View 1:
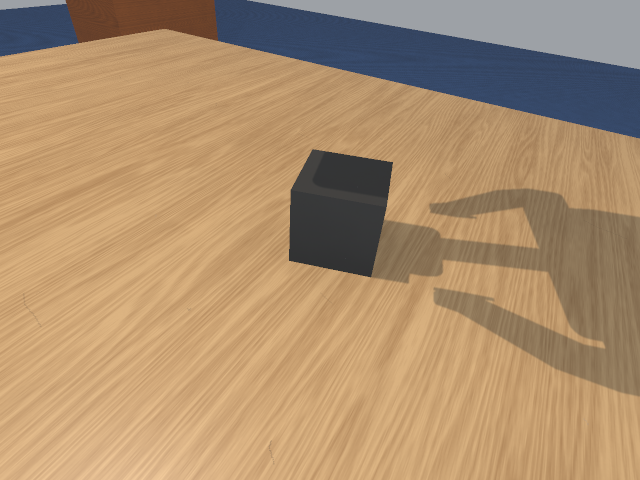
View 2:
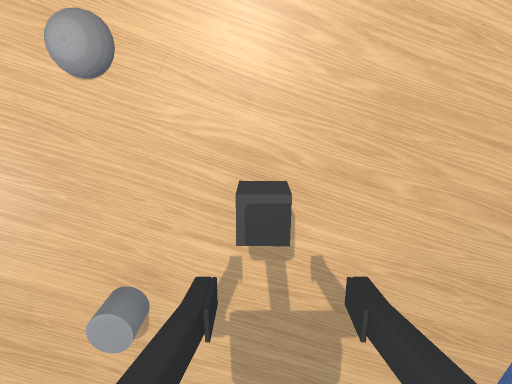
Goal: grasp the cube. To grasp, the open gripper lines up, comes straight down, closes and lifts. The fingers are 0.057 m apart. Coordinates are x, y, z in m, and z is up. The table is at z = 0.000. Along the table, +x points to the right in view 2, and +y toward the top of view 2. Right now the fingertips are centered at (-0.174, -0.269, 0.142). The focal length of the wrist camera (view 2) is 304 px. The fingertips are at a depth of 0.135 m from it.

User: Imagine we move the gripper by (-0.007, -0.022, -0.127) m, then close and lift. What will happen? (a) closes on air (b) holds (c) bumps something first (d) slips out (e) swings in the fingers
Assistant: b

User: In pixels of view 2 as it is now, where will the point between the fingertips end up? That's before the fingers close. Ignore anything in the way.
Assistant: (261, 226)

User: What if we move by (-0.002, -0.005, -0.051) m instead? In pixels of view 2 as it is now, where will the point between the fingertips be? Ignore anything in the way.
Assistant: (271, 248)

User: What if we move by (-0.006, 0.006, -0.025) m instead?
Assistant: (267, 252)

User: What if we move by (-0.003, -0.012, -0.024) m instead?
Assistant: (272, 283)

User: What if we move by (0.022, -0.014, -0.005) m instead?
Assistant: (326, 309)
